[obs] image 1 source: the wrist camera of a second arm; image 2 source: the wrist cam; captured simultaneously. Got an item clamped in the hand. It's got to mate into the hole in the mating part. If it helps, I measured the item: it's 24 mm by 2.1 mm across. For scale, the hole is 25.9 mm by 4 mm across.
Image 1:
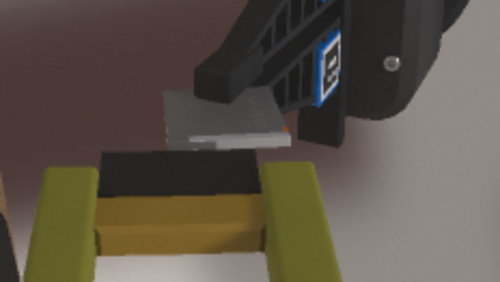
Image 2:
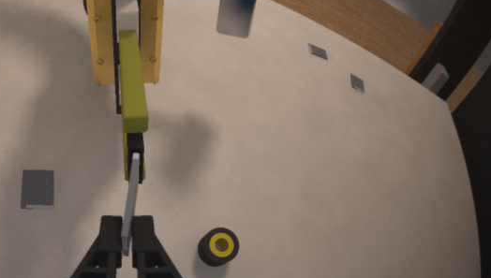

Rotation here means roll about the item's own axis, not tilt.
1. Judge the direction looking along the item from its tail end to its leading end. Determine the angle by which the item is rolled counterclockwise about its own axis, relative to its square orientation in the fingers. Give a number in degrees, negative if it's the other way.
0
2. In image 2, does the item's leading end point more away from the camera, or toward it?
away
